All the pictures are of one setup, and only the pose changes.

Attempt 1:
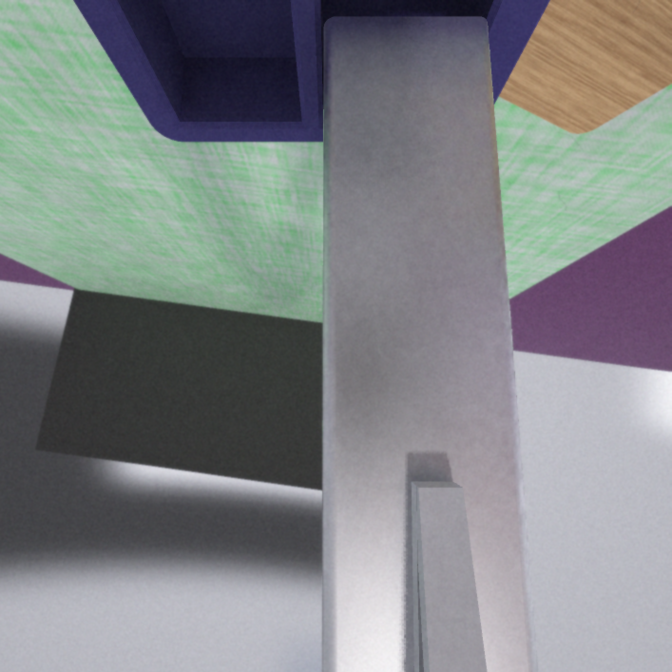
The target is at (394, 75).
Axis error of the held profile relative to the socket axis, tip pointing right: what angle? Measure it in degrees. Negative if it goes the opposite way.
0.0
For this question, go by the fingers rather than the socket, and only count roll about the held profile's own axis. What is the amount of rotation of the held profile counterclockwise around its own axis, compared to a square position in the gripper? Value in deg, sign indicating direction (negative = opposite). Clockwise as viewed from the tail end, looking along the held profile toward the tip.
0.0
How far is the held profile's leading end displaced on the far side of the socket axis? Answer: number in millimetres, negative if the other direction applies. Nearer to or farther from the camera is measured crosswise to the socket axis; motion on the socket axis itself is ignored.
0.0
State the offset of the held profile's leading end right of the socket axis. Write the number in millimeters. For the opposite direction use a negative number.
0.0
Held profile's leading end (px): (394, 83)
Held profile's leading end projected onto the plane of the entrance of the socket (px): (394, 75)
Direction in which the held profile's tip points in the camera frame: [0.00, -0.99, 0.17]

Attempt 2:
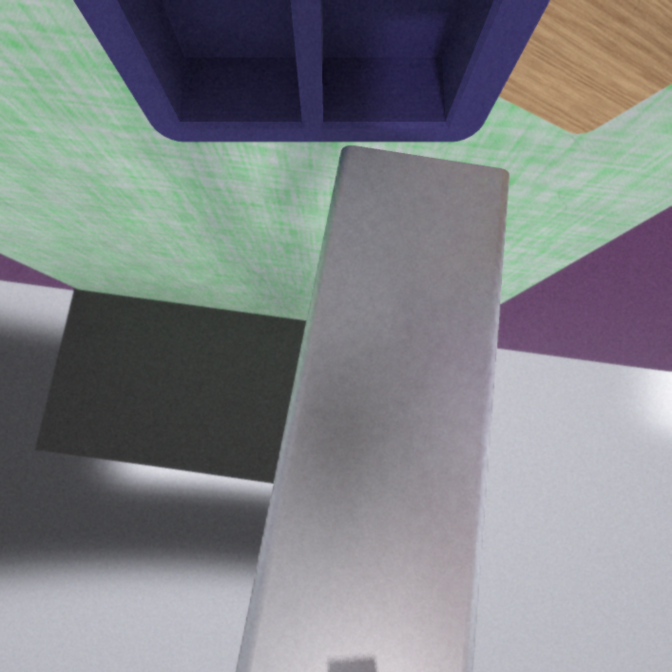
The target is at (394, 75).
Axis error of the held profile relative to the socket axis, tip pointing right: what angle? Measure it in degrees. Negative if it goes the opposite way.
+8.9
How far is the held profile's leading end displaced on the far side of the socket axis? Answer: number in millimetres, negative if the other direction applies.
+2.4
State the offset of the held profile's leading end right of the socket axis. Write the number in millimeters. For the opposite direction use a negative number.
+2.3
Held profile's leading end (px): (409, 207)
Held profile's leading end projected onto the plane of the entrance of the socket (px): (404, 82)
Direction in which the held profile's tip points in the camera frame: [0.18, -0.95, 0.25]

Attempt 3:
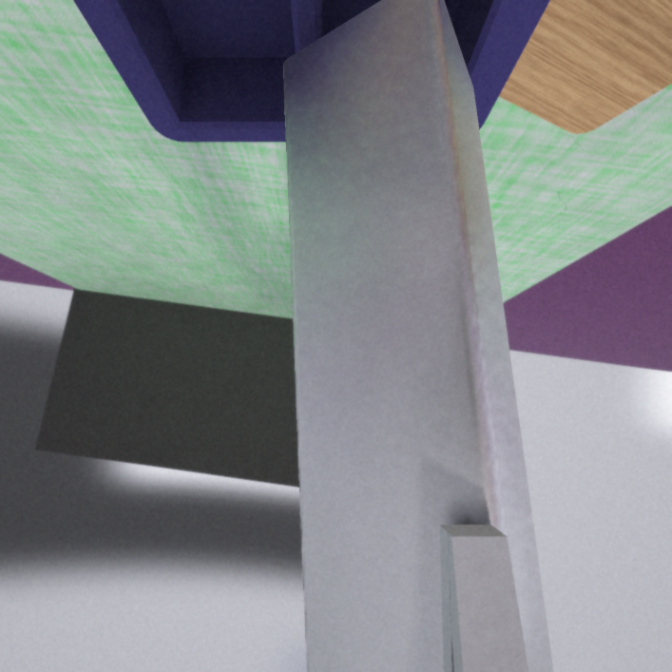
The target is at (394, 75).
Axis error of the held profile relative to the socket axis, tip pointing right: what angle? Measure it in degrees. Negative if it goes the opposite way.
-3.2
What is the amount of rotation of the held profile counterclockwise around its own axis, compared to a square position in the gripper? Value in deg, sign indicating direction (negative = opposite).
+31.4
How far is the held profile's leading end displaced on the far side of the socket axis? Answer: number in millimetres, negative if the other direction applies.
-5.0
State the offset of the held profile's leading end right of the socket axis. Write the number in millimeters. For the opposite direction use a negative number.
-2.3
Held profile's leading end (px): (383, 80)
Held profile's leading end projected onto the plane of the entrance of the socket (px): (382, 56)
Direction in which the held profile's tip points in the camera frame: [-0.05, -0.98, 0.18]

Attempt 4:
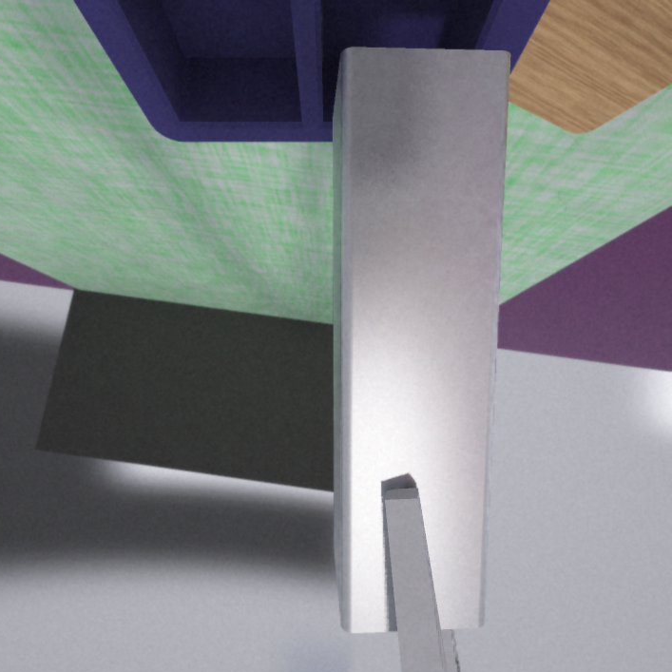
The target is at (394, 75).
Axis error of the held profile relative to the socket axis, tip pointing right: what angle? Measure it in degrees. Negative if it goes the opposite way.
+3.1
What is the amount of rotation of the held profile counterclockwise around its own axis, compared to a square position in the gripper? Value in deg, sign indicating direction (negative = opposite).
-15.6
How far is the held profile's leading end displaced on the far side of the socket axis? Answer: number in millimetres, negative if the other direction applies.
-2.0
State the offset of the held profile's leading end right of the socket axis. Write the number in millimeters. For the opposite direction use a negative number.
+2.8
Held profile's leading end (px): (408, 92)
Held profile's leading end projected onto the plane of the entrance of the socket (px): (407, 65)
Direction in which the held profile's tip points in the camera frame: [0.00, -0.99, -0.12]

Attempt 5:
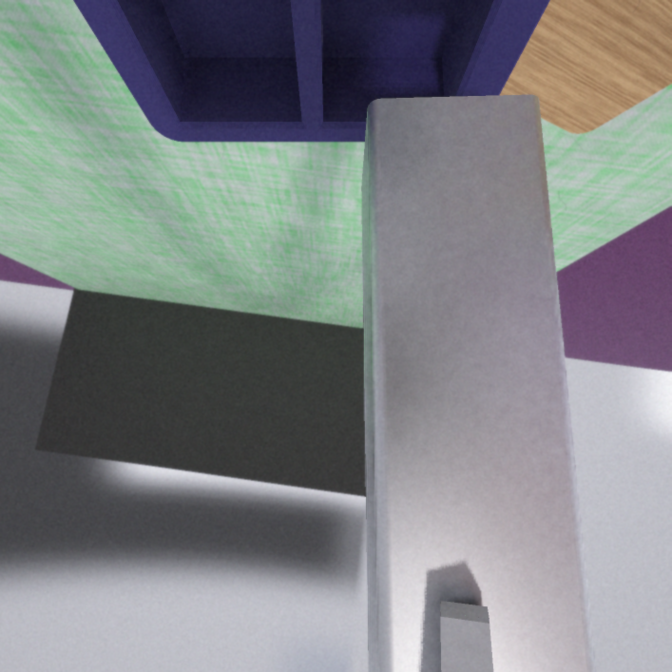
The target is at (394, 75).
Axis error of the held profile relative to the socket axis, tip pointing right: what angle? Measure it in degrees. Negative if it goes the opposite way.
0.0
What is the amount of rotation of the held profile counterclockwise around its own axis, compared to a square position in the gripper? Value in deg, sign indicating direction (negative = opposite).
-15.0
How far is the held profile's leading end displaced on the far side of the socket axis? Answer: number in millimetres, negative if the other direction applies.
+2.1
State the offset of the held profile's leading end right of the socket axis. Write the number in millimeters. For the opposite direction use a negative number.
+8.0
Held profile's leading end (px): (435, 151)
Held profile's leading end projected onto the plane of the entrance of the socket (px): (432, 76)
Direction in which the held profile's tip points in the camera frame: [0.00, -0.99, 0.17]

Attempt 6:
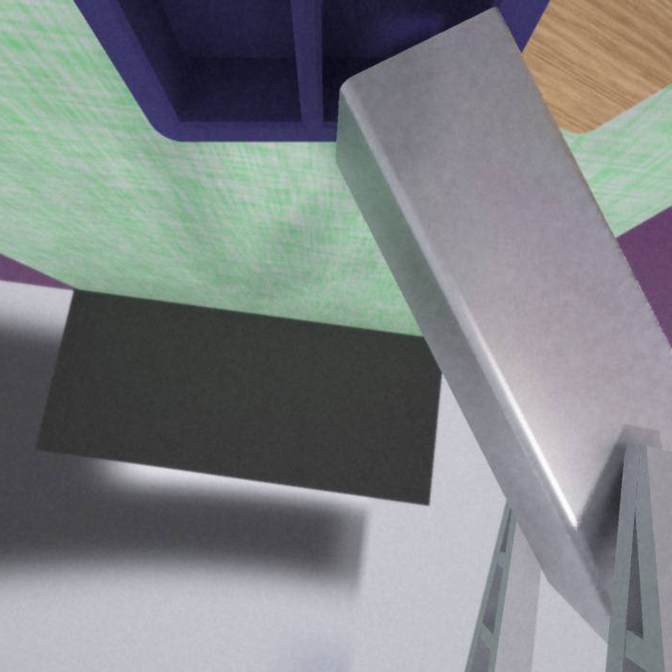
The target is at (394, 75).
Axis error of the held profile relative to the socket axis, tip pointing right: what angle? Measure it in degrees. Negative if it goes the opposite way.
-24.5
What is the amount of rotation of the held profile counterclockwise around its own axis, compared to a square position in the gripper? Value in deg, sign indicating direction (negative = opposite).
+5.0
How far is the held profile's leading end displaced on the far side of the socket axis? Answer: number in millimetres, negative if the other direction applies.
-4.2
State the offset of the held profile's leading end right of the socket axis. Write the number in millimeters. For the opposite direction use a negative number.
+1.8
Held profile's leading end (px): (403, 98)
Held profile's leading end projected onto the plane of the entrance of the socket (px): (402, 57)
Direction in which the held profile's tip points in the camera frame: [-0.45, -0.89, 0.00]

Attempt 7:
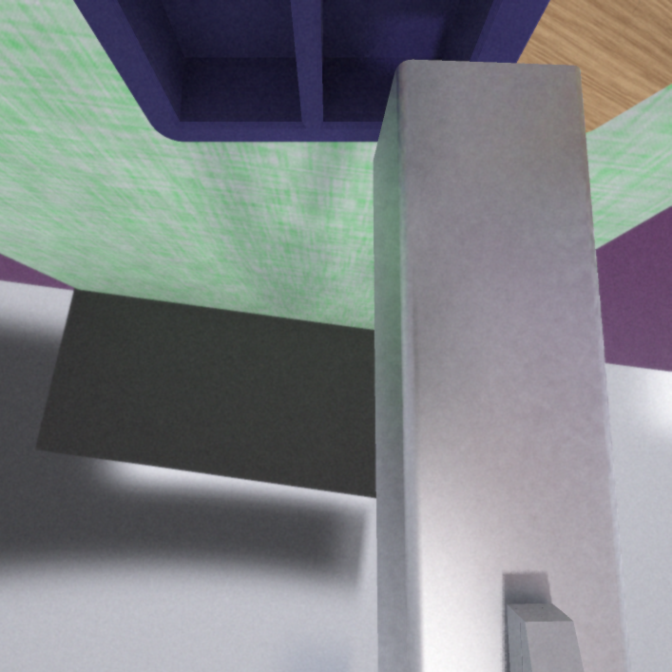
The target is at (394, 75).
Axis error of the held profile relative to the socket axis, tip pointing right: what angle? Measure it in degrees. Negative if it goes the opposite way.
+0.9
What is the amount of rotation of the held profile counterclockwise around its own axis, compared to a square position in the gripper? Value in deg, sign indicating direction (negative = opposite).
0.0
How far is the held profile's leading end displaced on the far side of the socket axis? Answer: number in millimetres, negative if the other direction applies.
-3.1
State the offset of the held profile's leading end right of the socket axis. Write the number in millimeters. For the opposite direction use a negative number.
+12.4
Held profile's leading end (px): (459, 125)
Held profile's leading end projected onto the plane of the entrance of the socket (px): (454, 49)
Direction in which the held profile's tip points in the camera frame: [0.00, -0.99, 0.13]

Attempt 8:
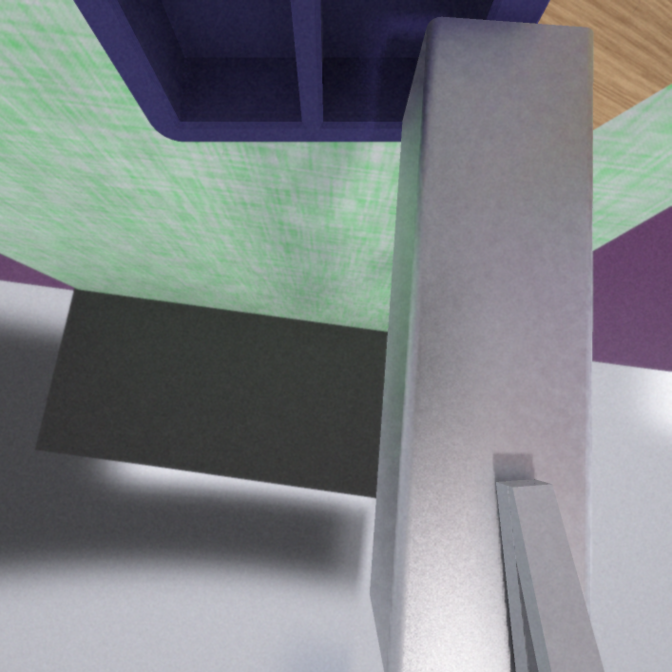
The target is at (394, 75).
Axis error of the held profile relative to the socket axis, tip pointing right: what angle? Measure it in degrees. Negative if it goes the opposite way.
+5.5
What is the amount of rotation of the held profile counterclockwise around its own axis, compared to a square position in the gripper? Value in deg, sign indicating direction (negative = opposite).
+5.3
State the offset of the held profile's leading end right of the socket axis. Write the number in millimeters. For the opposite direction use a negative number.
+18.1
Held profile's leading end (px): (482, 86)
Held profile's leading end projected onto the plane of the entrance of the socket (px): (481, 74)
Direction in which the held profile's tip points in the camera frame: [0.09, -0.99, 0.13]
